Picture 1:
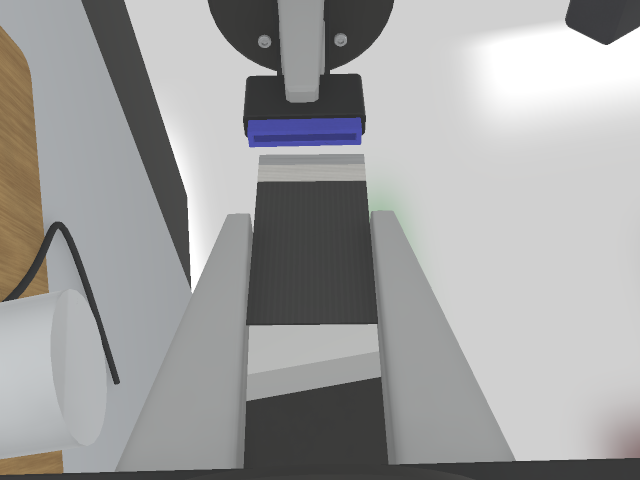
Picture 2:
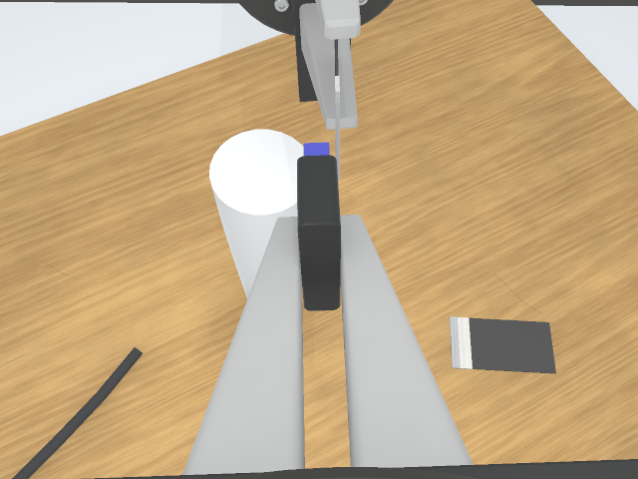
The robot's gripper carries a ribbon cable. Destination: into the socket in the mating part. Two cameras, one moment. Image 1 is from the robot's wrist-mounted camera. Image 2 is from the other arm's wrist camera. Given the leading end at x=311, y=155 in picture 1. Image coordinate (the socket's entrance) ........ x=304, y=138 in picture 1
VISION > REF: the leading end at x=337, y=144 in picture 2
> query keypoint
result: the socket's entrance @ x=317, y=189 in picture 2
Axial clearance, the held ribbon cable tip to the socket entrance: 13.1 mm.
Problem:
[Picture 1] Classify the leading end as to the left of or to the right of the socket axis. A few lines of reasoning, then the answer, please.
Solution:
Leading end at x=311, y=155, socket at x=304, y=138
Gap along the axis ≈ 13.1 mm
Pushed straight in, it lands at x=310, y=123
Its miss has a component of 6.3 px to the right
Scale that way ≈ 3.59 px/mm
Offset = 6.3 / 3.59 = 1.8 mm
So: Right
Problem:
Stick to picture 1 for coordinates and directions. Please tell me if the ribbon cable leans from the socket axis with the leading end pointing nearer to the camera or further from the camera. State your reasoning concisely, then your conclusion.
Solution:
If it were straight, the ribbon cable would be seen about 43° from end-on
It's seen about 41° from end-on
Its tail end leans 43 - 41 = 2° nearer to the camera, so its leading end points further from the camera
So: Further
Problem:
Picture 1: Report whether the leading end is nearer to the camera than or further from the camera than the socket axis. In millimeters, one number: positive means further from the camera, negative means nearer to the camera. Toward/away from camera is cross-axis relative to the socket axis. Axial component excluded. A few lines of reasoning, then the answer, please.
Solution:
Picture 1: leading end at x=311, y=155, socket at x=304, y=138
Picture 2: leading end at x=337, y=144, socket at x=317, y=189
Let g be the gap along the axis, d the offset away from picture 1's camera, and s the offset to the right in picture 1
s ≈ 1.7 mm
In picture 1 it looks 4.5 mm out along the axis: 0.66 g + 0.75 d - 0.01 s = 4.5
In picture 2 it looks 5.5 mm across the axis (right is positive): -1.0 d - 0.01 s = 5.5
Solving: g = 13.1 mm, d = -5.5 mm
So: -5.5
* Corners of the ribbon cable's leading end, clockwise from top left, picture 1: x=259, y=154, x=363, y=153, x=363, y=157, x=260, y=157
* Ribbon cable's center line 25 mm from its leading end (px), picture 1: x=311, y=226
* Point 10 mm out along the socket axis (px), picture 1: x=305, y=163
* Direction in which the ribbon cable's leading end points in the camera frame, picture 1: [-0.01, -0.75, 0.66]
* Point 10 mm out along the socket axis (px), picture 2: x=316, y=159
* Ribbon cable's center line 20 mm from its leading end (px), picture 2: x=336, y=92
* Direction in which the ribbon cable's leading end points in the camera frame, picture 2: [0.00, 0.80, -0.60]
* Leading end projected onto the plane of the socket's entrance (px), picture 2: x=340, y=183
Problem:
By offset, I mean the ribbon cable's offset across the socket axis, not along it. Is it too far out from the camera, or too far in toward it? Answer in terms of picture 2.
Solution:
Too far in toward the camera, 1.7 mm.
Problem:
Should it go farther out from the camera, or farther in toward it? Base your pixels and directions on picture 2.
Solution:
Farther out from the camera, 1.7 mm.
